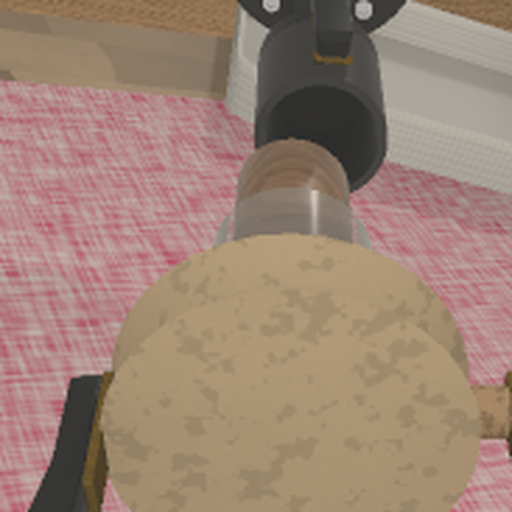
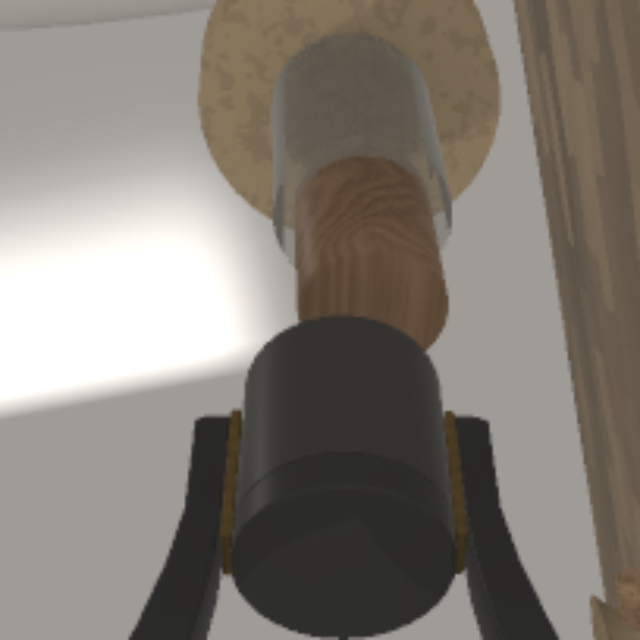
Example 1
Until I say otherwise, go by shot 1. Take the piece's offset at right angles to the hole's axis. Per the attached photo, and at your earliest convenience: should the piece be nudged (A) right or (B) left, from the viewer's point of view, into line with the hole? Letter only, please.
A
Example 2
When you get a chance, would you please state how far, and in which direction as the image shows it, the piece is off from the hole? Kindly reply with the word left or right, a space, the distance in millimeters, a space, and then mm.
left 5.5 mm
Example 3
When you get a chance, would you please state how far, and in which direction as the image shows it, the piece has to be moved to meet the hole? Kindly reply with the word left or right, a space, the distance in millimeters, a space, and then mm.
right 5.5 mm
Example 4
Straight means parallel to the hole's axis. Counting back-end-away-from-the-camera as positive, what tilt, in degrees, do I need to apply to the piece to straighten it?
2 degrees
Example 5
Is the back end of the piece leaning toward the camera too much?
Yes
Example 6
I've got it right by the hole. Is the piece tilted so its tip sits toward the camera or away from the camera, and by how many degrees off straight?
Tip away from the camera, 2°
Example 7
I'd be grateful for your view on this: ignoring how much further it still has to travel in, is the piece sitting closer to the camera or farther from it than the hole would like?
farther
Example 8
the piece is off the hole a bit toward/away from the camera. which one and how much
away, 4.0 mm
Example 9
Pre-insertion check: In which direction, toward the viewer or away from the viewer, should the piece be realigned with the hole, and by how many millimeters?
Toward the viewer, 4.0 mm
